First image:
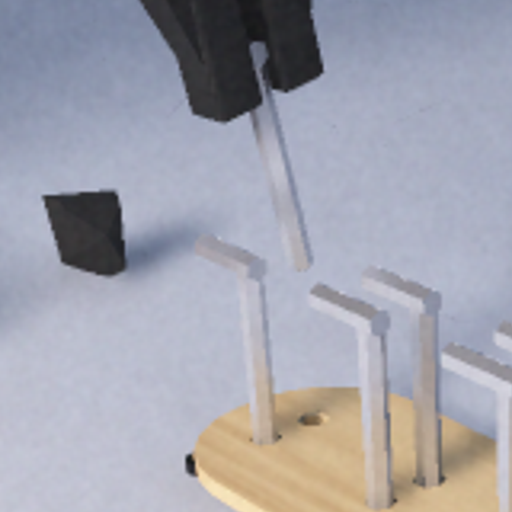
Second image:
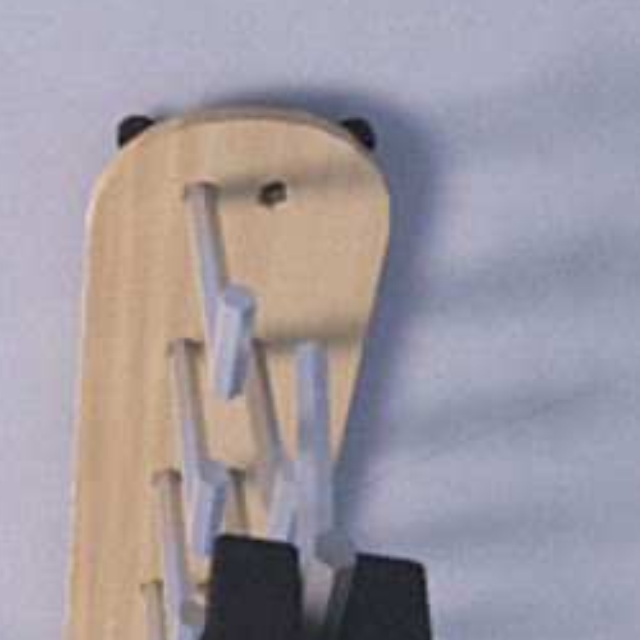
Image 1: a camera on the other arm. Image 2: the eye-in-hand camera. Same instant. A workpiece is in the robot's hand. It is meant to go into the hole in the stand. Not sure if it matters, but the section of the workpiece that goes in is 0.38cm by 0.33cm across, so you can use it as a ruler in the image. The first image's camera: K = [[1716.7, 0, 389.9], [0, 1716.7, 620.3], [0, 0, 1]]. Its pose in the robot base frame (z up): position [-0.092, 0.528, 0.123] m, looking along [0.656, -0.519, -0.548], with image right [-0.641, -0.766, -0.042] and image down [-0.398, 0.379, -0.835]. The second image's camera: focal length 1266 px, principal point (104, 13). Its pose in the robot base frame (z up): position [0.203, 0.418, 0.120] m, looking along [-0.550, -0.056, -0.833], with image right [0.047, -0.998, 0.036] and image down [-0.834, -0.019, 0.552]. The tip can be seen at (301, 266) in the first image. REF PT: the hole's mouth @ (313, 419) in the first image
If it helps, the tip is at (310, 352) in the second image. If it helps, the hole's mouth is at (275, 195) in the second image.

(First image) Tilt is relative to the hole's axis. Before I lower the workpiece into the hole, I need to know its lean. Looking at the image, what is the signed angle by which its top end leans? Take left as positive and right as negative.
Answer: 9°
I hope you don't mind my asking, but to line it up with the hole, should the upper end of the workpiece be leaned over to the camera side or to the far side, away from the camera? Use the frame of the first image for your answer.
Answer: Far side
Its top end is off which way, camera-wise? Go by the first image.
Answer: Toward the camera.
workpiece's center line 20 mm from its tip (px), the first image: (269, 137)
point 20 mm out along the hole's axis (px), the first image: (304, 296)
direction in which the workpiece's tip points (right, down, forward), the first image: [0.19, 0.77, 0.60]
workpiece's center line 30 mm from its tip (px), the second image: (314, 611)
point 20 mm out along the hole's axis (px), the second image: (302, 319)
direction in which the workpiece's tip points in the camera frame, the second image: [0.13, -0.51, 0.85]
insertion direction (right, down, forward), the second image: [-0.04, -0.55, 0.83]
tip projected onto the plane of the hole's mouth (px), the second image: (275, 195)
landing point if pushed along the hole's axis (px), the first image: (313, 418)
